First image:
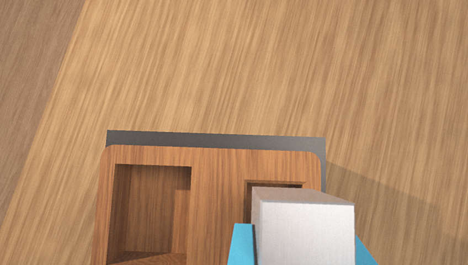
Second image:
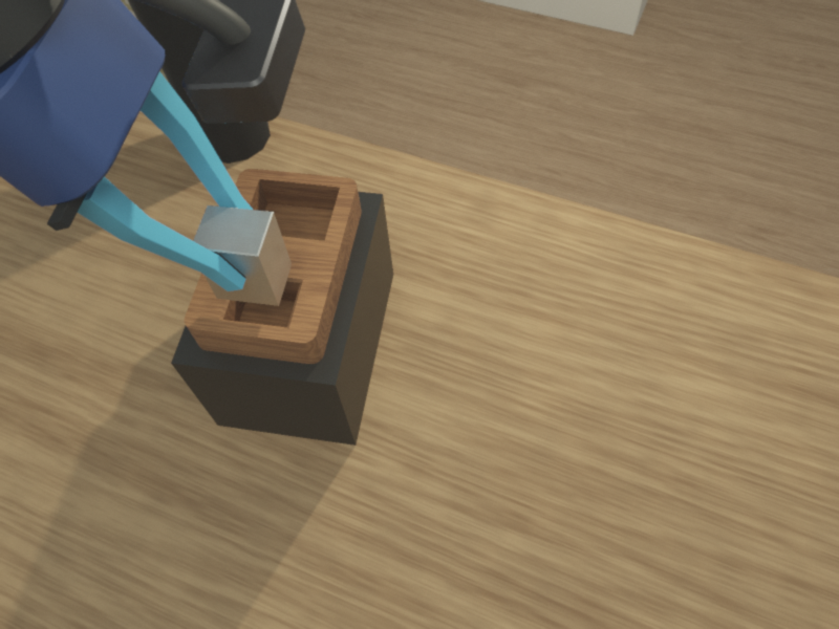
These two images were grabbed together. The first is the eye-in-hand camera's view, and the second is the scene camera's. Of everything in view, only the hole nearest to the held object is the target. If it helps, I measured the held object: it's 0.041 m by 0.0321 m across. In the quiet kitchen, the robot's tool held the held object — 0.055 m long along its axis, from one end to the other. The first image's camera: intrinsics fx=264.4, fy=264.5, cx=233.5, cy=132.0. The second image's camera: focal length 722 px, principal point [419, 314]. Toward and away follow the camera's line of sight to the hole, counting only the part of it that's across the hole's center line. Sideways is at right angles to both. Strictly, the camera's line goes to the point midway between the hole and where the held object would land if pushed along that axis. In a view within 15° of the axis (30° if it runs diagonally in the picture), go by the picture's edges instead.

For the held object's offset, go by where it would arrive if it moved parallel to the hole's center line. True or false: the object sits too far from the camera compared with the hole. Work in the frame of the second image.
False
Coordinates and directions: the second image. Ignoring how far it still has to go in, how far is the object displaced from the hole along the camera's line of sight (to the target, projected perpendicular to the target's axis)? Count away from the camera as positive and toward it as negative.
-1 mm
